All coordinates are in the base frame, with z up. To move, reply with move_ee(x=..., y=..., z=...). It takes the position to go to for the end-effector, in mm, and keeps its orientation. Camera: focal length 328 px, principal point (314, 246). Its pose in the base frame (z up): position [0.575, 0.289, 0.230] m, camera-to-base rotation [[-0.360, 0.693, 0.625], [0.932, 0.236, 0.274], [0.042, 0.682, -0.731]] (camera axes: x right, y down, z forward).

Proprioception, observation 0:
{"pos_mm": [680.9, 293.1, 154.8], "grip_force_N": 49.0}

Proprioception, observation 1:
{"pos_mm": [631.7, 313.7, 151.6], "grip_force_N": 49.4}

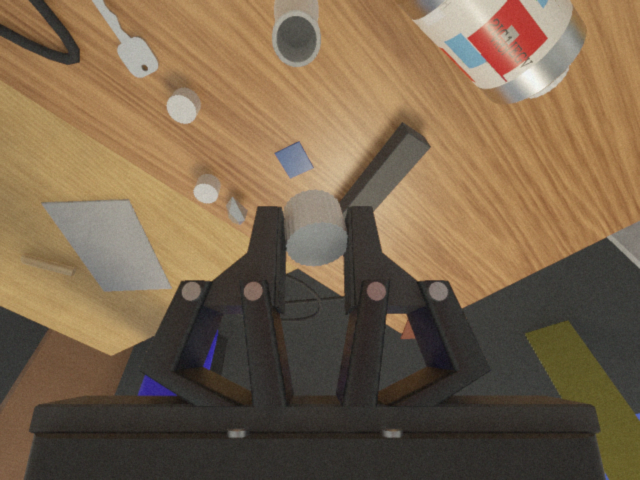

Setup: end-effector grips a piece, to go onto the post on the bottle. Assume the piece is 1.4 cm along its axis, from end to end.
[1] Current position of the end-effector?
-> [631.7, 313.7, 151.6]
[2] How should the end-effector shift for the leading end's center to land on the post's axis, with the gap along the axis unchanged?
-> move_ee(x=591.1, y=294.8, z=151.6)
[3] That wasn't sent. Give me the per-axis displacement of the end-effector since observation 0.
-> [-49.2, 20.6, -3.2]
